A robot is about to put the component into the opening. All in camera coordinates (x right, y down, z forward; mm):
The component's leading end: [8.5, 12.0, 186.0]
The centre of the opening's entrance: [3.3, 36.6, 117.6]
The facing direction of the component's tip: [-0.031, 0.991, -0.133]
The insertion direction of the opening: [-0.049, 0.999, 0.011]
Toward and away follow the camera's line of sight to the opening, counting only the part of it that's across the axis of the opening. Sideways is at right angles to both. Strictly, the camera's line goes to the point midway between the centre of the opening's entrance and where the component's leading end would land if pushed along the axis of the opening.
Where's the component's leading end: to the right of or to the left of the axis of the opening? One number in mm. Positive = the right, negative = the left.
1
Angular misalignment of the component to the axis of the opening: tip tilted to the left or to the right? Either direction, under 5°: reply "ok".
ok
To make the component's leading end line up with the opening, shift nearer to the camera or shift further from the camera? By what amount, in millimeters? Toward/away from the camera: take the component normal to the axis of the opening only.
nearer, 69 mm
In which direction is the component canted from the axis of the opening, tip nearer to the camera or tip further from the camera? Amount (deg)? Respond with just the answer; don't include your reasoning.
nearer, 8°
